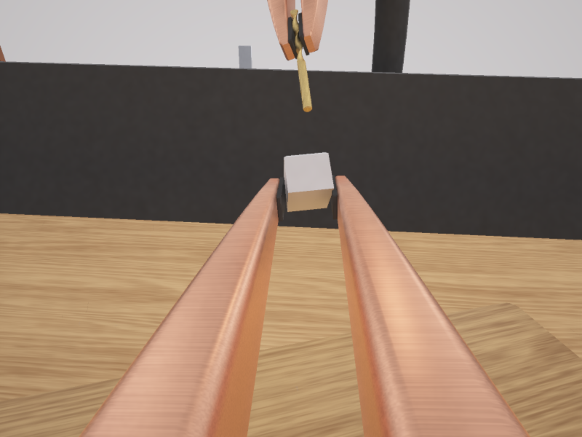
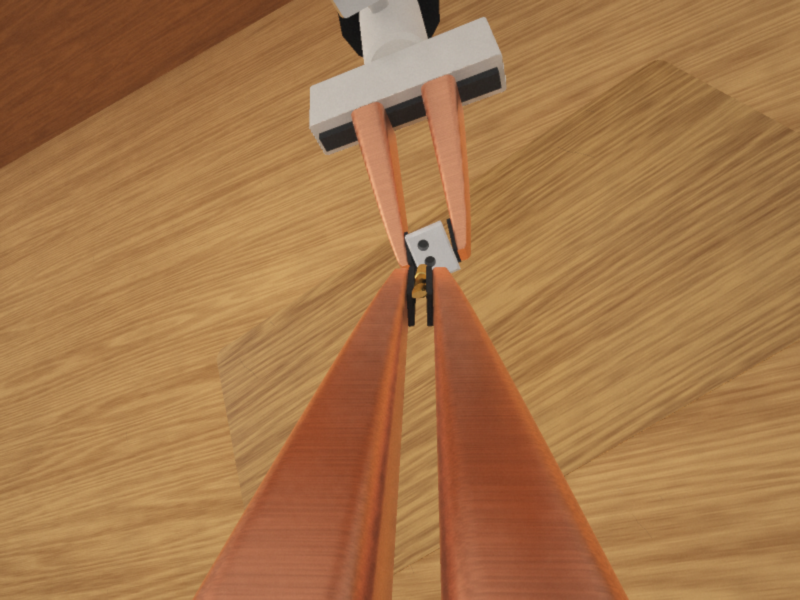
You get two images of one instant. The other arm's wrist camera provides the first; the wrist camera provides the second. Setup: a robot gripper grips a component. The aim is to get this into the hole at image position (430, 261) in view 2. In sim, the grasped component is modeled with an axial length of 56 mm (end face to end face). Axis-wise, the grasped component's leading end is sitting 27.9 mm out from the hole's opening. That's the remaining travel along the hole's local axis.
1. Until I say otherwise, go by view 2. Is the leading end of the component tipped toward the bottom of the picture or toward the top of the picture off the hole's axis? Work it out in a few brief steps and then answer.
Leading end at (422, 268)
50 mm back along its center line: (419, 290)
If it were straight, that would be at (422, 295)
The difference has a component of 5.0 px toward the top of the picture
At about 3.45 px/mm, that's 5.0 / 3.45 = 1.4 mm
Its rear end leans asin(1.4 / 50) = 2° that way, so its leading end points toward the bottom of the picture
So: Down
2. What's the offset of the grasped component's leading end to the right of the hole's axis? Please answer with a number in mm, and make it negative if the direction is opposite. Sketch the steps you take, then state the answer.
Leading end at (422, 268), hole at (430, 261)
Gap along the axis ≈ 27.9 mm
Pushed straight in, it lands at (422, 259)
Its miss has a component of 7.6 px left
Scale that way ≈ 2.23 px/mm
Offset = 7.6 / 2.23 = 3.4 mm
So: -3.4
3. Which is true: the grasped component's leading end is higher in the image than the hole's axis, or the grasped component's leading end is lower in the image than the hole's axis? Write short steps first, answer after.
Leading end at (422, 268), hole at (430, 261)
Gap along the axis ≈ 27.9 mm
Pushed straight in, it lands at (422, 259)
Its miss has a component of 2.3 px toward the top of the picture
Scale that way ≈ 2.22 px/mm
Offset = 2.3 / 2.22 = 1.0 mm
So: Higher
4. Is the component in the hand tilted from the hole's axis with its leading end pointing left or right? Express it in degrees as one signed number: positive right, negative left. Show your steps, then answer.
Leading end at (422, 268)
50 mm back along its center line: (419, 290)
If it were straight, that would be at (422, 295)
The difference has a component of 3.2 px left
At about 3.52 px/mm, that's 3.2 / 3.52 = 0.9 mm
Its rear end leans asin(0.9 / 50) = 1° that way, so its leading end points right
So: 1
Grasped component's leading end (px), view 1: (307, 109)
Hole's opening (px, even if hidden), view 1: (309, 168)
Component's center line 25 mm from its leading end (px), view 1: (301, 63)
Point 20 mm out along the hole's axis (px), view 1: (303, 128)
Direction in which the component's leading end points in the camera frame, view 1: [0.11, 0.96, -0.26]
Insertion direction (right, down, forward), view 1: [0.11, 0.95, -0.29]
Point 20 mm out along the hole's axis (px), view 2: (431, 268)
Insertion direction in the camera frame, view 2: [0.05, -0.22, 0.97]
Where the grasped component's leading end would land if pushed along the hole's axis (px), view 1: (316, 165)
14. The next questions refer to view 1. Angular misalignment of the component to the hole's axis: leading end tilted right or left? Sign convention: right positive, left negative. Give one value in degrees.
-1
